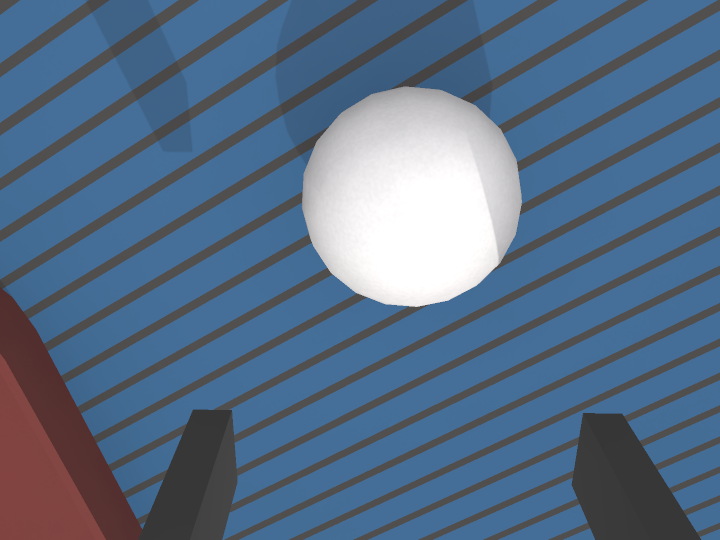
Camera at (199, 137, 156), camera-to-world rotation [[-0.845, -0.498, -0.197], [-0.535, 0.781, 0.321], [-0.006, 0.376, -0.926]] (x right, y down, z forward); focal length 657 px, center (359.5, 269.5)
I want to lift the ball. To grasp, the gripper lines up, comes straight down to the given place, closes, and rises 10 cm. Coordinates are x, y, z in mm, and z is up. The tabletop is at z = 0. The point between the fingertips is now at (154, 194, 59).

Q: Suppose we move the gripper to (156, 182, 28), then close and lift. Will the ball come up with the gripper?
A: No
